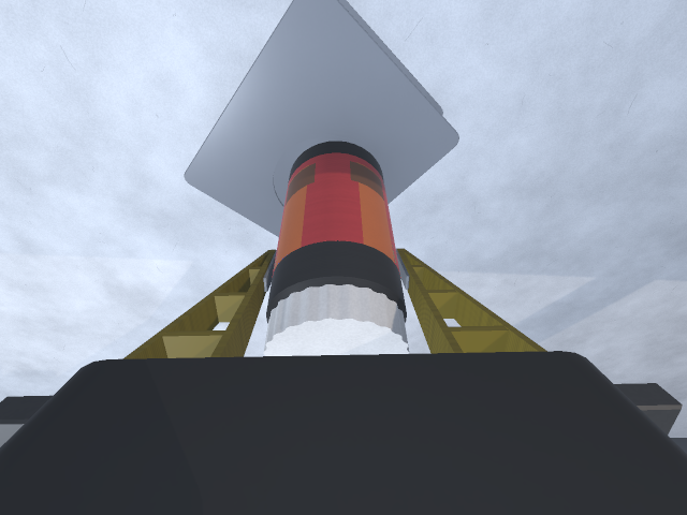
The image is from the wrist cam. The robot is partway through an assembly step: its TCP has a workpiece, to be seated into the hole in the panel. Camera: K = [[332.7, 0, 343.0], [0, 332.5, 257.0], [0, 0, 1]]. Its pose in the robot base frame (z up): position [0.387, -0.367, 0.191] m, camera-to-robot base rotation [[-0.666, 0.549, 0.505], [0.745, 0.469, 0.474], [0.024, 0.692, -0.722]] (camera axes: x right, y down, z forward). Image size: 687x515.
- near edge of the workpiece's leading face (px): [337, 142]
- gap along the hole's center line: 1.4 mm

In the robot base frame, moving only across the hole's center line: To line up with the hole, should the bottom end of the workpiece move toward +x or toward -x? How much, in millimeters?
6.7 mm +x

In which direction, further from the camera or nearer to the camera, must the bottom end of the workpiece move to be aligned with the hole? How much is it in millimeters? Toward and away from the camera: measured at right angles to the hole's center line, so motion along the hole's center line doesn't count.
2.8 mm further

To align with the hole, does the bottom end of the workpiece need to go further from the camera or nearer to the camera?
further

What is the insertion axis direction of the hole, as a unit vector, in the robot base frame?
[0.00, 0.00, -1.00]
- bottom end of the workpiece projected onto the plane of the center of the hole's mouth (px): [336, 181]
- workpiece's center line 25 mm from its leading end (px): [336, 212]
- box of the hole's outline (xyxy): [273, 138, 371, 224]

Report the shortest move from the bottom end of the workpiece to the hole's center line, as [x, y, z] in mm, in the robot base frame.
[6.7, -3.7, 0.0]
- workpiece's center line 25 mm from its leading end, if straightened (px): [336, 210]
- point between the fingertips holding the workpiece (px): [336, 254]

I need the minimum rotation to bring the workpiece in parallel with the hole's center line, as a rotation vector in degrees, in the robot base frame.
[2, -3, 0]
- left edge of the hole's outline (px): [273, 184]
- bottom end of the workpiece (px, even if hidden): [336, 182]
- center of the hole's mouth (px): [323, 185]

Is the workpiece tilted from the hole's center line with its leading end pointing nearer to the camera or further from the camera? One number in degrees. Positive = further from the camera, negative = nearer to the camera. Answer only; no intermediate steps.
-3

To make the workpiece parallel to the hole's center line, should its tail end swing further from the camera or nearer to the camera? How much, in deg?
3° nearer
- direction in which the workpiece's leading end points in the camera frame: [-0.02, -0.73, 0.68]
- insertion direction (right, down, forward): [-0.02, -0.69, 0.72]
